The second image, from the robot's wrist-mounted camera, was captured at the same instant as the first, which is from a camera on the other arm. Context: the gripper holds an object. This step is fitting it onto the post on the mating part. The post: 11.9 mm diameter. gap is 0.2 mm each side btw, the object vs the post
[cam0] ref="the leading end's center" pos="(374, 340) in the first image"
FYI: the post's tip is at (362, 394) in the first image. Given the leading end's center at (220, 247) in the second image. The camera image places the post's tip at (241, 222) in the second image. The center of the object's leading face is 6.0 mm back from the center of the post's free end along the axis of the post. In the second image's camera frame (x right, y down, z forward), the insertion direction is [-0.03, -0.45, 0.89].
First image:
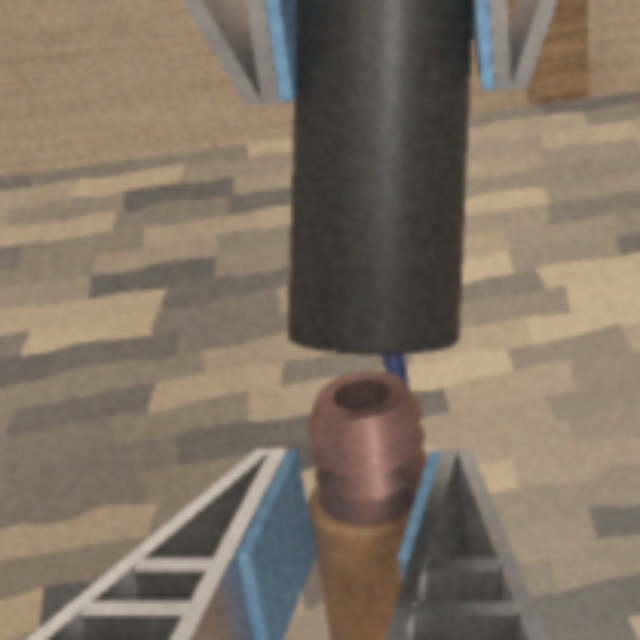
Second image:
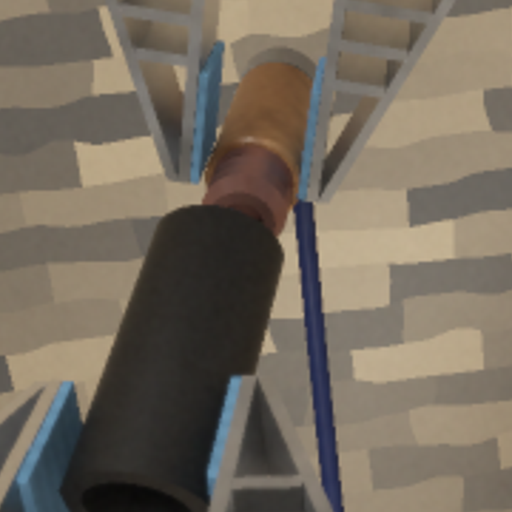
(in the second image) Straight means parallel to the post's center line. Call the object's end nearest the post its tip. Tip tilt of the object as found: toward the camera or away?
As found, the tip is tilted 21.0° toward the camera.
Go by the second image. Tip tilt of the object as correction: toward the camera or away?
As correction, the tip should be tilted 21.0° away from the camera.
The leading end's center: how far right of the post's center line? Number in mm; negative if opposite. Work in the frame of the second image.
-1.7
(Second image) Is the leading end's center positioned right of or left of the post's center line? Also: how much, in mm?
left, 1.7 mm
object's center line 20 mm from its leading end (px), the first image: (381, 142)
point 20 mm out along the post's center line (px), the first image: (338, 217)
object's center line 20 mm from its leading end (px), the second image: (180, 374)
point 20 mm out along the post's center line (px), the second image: (217, 302)
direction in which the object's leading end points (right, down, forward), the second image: [0.09, -0.73, 0.68]
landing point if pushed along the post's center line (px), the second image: (227, 224)
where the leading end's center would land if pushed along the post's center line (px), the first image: (381, 390)
